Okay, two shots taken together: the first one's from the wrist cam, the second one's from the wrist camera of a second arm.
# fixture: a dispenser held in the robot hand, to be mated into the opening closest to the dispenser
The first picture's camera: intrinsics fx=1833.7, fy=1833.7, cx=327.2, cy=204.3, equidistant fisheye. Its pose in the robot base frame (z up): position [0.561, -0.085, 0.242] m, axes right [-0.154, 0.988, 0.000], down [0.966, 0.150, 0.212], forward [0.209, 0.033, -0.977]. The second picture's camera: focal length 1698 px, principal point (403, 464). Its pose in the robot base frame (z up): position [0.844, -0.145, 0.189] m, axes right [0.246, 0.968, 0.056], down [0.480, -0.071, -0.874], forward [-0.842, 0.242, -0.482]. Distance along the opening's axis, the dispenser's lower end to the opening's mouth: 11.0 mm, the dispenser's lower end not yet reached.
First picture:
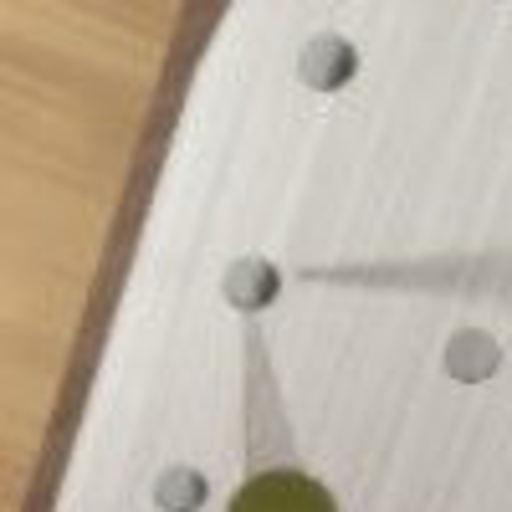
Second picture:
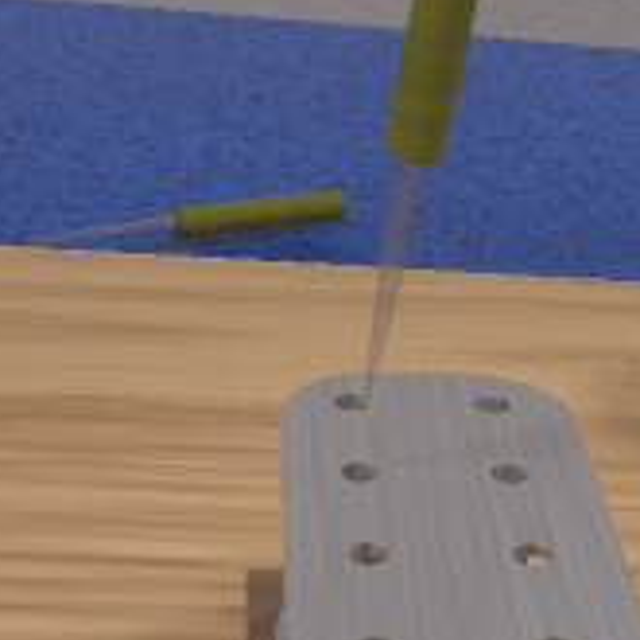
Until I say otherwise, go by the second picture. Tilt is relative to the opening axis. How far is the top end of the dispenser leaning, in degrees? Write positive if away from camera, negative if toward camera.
-3°

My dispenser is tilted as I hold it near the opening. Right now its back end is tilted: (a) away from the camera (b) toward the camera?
b

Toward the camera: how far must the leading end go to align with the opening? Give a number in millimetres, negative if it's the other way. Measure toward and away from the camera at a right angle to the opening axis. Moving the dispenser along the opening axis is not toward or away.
-0.1
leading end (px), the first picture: (248, 312)
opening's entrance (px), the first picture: (251, 283)
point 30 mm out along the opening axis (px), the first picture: (238, 367)
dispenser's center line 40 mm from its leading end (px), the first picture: (277, 492)
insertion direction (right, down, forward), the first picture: [0.00, -0.21, 0.98]
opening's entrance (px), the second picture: (359, 472)
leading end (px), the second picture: (363, 411)
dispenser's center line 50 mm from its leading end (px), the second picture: (422, 114)
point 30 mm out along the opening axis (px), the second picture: (367, 301)
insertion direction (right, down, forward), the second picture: [-0.06, 0.87, 0.48]
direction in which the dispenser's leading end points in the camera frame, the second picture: [-0.18, 0.83, 0.52]
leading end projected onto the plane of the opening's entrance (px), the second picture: (360, 472)
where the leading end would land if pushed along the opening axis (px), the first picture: (253, 284)

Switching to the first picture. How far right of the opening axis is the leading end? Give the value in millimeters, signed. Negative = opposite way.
0.2
